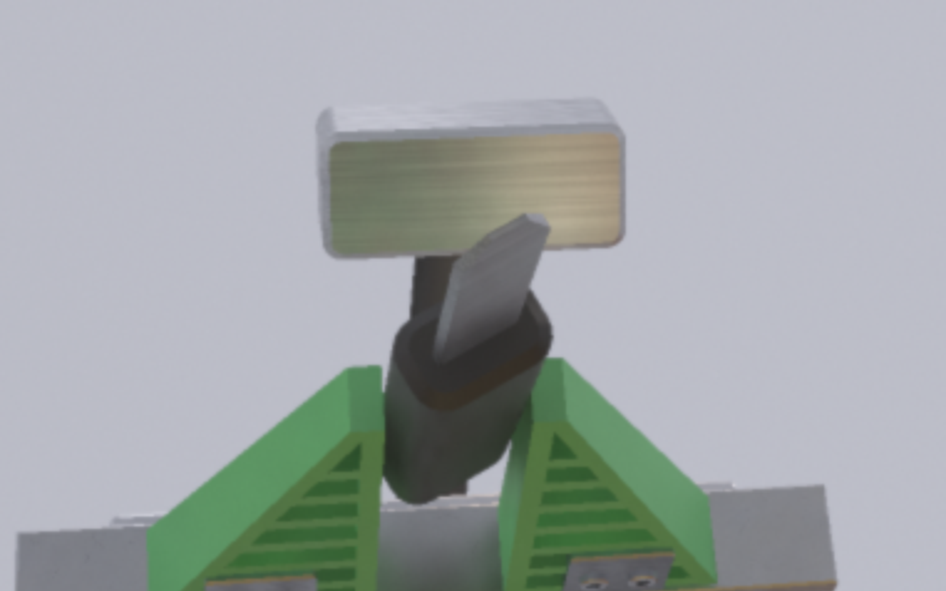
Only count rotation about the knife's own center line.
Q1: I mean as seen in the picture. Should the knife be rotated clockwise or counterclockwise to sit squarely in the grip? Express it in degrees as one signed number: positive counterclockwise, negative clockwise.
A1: -27.4
